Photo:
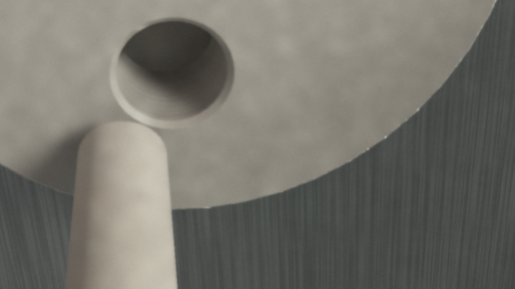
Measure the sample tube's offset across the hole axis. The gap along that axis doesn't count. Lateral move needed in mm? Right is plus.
9.2 mm
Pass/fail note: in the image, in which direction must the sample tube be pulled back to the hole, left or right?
Right
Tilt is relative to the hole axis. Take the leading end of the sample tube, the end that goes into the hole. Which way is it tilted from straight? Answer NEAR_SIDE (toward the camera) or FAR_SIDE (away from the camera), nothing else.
NEAR_SIDE
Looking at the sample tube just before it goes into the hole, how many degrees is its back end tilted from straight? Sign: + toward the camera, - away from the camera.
-7.4°
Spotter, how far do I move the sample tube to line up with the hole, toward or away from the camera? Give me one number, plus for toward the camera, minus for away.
+12.5 mm
